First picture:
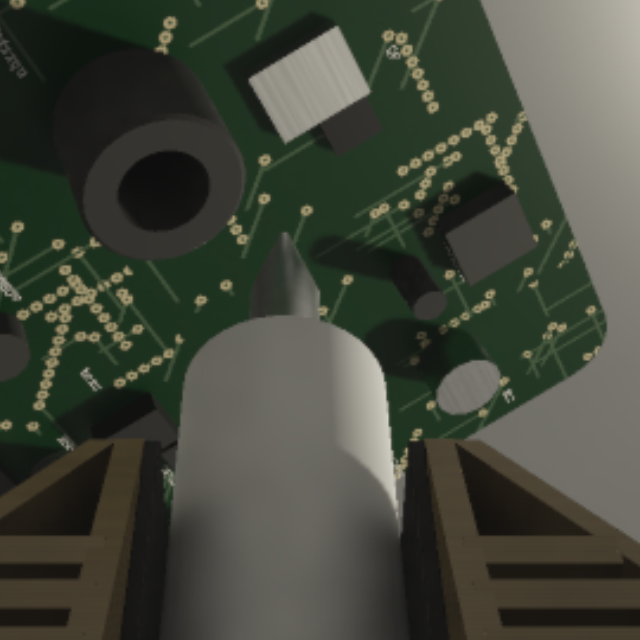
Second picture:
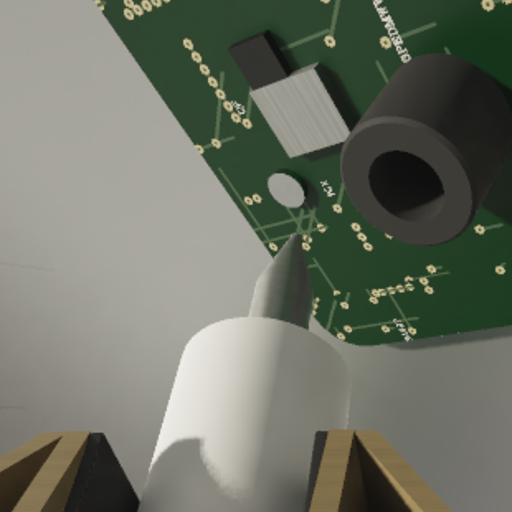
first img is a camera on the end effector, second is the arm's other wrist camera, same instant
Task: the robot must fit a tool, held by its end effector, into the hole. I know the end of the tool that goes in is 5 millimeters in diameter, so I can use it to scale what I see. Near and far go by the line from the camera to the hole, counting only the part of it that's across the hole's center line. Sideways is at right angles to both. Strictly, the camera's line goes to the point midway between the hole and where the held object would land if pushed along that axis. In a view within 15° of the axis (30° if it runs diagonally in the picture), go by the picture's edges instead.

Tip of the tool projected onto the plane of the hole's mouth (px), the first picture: x=248, y=173
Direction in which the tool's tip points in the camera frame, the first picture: [0.00, -0.58, 0.82]
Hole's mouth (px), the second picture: x=406, y=187
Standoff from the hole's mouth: 9.4 mm
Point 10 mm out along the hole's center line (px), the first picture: x=196, y=261

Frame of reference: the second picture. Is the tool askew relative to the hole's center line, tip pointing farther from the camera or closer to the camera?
Farther

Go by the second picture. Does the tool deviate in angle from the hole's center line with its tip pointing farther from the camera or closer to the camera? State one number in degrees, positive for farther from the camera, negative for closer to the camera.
10
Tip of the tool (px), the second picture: x=296, y=236
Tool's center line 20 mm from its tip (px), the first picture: x=284, y=416

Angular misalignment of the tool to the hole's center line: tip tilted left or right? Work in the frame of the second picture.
Left

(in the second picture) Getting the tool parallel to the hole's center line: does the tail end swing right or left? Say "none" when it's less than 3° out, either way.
Left
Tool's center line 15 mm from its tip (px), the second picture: x=272, y=353
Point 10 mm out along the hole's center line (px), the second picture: x=365, y=251

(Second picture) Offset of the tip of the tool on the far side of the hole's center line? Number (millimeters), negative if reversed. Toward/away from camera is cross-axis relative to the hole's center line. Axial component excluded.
4.2

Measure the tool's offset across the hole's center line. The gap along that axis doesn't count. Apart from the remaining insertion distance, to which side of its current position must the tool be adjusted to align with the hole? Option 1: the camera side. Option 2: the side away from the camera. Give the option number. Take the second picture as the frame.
1
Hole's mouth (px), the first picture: x=164, y=191
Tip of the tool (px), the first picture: x=284, y=236
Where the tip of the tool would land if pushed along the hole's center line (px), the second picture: x=337, y=177
